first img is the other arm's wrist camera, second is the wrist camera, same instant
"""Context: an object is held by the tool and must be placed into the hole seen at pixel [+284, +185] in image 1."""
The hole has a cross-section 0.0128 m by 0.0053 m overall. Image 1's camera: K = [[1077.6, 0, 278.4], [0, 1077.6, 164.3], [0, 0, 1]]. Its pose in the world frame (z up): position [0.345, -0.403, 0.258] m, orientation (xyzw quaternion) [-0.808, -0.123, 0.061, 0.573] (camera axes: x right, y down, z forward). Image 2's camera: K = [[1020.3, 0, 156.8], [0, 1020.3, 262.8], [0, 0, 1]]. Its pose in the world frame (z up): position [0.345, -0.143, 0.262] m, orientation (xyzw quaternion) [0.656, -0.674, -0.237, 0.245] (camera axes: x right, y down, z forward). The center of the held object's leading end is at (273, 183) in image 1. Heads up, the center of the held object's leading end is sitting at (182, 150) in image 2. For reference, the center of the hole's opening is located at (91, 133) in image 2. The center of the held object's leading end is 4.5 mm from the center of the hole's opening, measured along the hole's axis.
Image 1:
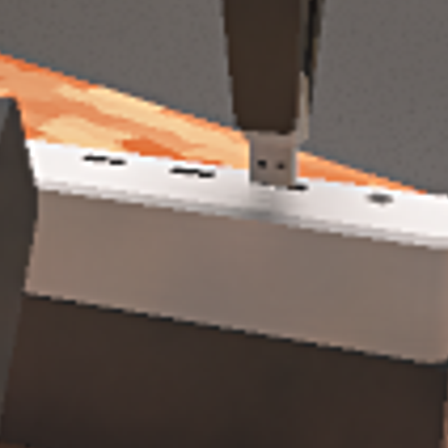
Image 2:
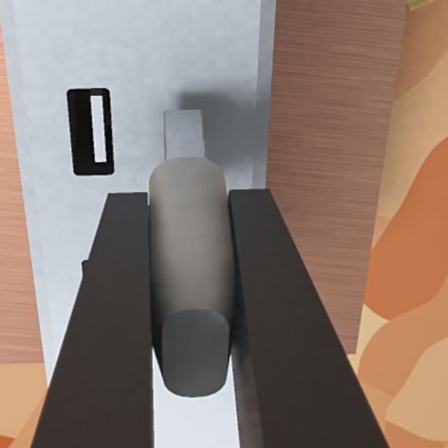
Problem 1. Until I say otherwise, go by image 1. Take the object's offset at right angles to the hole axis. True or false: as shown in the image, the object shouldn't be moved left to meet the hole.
True
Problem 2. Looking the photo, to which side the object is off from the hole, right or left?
Left
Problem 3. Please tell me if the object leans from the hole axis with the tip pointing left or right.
right
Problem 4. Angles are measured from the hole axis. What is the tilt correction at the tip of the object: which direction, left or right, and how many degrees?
Left, 2°
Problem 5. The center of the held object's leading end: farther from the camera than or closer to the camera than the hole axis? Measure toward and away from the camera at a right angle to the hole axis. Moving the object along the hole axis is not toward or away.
closer
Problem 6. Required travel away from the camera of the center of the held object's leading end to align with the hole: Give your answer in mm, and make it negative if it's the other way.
10.9
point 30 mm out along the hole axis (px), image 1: (289, 79)
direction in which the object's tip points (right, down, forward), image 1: [-0.01, 0.95, 0.32]
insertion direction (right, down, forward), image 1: [-0.04, 0.94, 0.34]
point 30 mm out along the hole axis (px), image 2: (81, 293)
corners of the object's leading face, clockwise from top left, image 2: (163, 109), (202, 108), (201, 189), (164, 190)
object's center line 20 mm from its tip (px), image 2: (189, 261)
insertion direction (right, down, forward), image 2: [-0.02, -0.64, 0.77]
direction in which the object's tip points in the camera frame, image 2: [-0.02, -0.67, 0.74]
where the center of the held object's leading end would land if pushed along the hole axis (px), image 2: (181, 130)
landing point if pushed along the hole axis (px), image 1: (273, 199)
